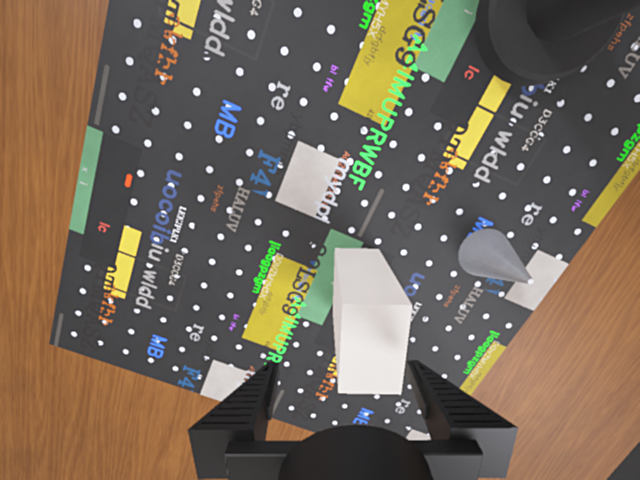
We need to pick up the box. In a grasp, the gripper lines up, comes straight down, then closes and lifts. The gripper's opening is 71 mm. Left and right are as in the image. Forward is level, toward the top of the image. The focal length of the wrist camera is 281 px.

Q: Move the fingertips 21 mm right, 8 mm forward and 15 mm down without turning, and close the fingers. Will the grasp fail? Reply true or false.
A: false
